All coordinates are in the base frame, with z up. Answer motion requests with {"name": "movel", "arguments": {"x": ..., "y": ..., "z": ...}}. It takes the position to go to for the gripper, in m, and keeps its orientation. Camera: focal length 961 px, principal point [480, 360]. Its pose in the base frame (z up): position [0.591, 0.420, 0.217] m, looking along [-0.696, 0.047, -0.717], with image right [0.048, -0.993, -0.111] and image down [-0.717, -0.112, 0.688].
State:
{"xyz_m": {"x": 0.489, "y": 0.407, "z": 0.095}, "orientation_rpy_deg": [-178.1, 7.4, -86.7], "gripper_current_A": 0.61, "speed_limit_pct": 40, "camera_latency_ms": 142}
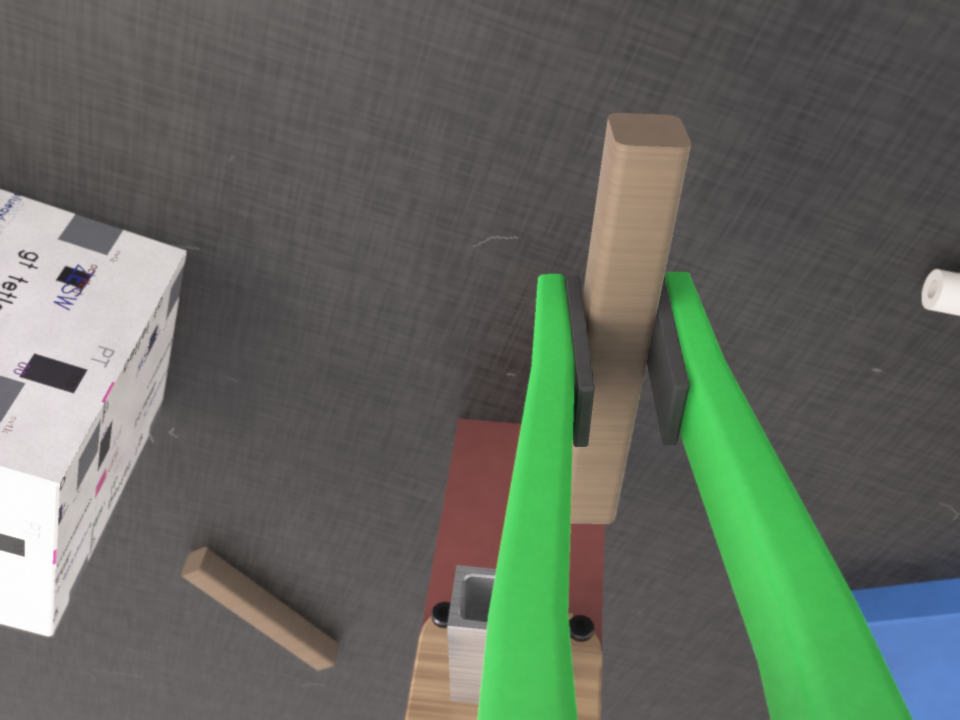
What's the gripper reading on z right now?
0.095 m
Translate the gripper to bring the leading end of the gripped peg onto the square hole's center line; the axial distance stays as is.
{"name": "movel", "arguments": {"x": 0.488, "y": 0.425, "z": 0.094}}
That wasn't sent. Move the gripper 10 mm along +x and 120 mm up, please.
{"name": "movel", "arguments": {"x": 0.499, "y": 0.407, "z": 0.215}}
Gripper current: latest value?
0.61 A
